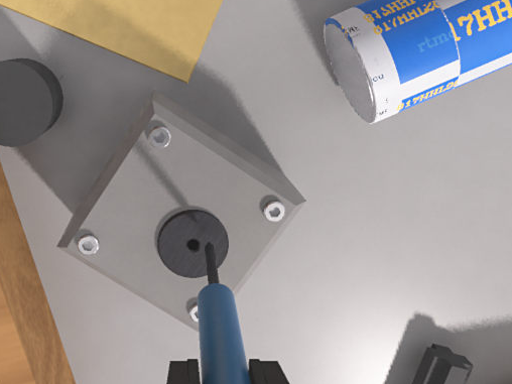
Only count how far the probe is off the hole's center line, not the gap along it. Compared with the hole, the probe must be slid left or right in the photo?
Left
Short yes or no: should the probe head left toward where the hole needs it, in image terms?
Yes
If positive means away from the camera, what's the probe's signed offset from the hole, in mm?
-1.5 mm
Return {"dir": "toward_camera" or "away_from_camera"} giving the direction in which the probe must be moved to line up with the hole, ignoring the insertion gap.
{"dir": "away_from_camera"}
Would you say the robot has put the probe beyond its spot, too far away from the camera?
No
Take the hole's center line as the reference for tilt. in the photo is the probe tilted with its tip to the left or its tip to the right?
right
